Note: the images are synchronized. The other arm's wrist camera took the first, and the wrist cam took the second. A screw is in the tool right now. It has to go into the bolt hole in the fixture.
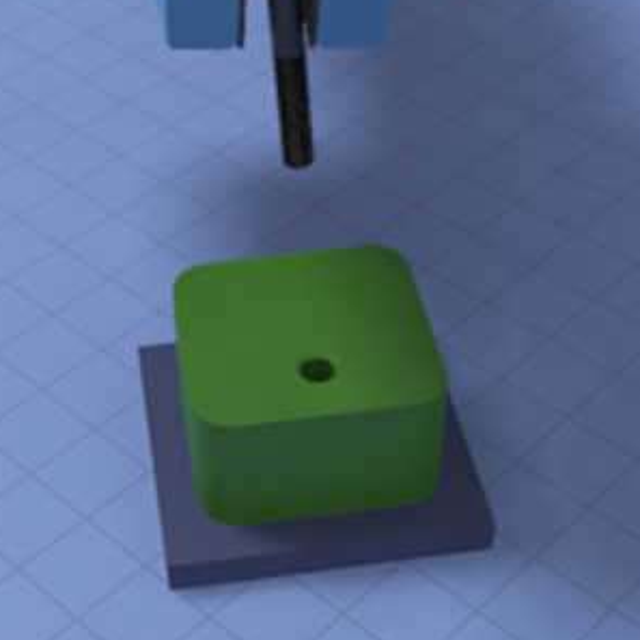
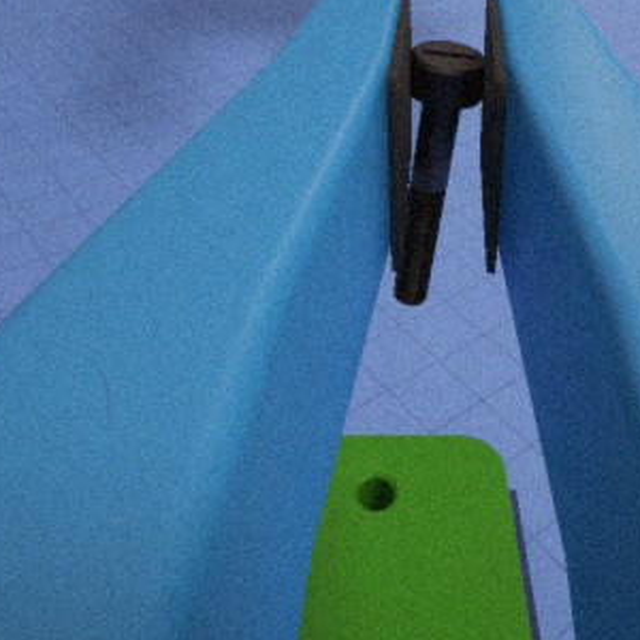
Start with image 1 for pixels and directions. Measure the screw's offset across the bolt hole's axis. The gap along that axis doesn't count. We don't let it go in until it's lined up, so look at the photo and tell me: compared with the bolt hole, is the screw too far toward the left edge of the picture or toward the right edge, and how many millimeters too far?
Toward the left edge, 3.2 mm

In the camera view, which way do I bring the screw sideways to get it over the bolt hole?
To the right

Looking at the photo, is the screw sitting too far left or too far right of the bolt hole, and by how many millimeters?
Too far left, 3.2 mm

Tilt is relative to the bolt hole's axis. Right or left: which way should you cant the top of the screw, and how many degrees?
Right, 4.0 degrees

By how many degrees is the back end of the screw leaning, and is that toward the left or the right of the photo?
4.0°, toward the left.

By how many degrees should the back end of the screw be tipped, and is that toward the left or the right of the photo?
4.0°, toward the right.
